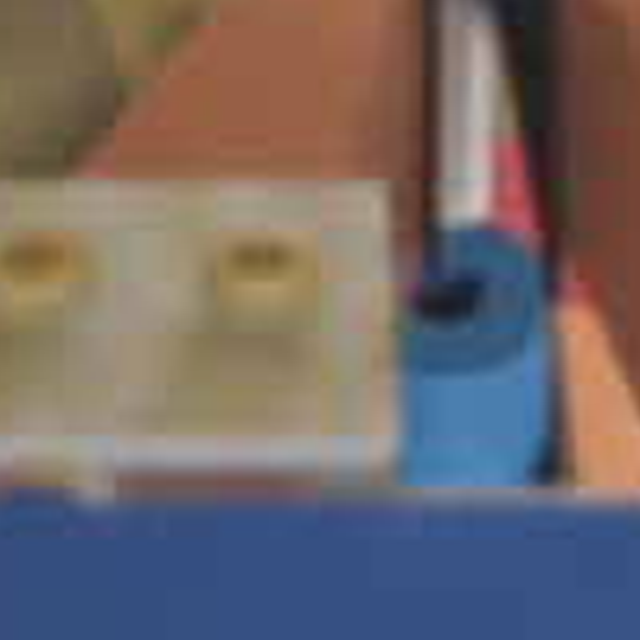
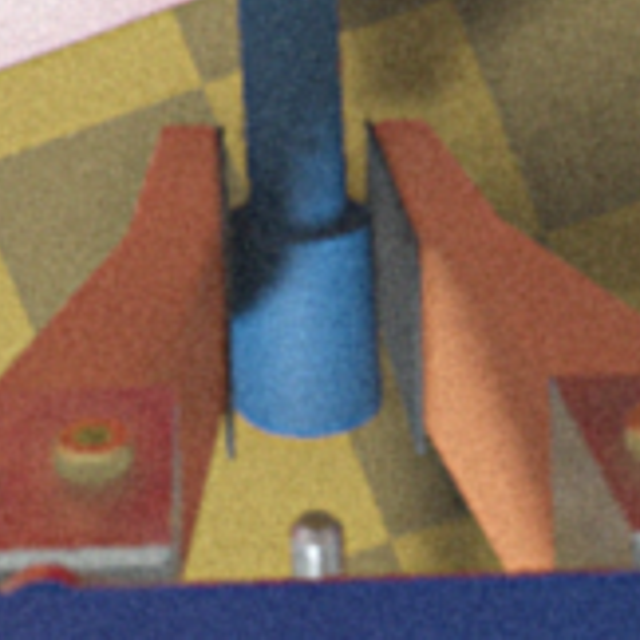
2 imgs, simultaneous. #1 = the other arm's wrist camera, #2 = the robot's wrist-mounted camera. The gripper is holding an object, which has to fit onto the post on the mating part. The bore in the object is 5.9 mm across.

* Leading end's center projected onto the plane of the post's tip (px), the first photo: (446, 170)
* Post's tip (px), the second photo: (316, 520)
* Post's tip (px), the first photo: (450, 205)
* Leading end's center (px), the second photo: (308, 400)

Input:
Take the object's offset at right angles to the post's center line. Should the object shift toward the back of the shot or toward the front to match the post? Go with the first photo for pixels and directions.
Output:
Toward the front

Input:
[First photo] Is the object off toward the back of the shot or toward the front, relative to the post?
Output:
Toward the back
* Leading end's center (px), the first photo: (444, 289)
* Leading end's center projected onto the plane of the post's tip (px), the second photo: (314, 500)
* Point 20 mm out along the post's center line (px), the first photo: (446, 435)
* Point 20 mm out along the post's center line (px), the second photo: (304, 322)
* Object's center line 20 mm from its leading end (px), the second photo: (298, 205)

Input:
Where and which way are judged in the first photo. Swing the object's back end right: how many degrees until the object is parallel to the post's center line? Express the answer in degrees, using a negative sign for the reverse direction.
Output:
0.4
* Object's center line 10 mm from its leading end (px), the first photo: (441, 396)
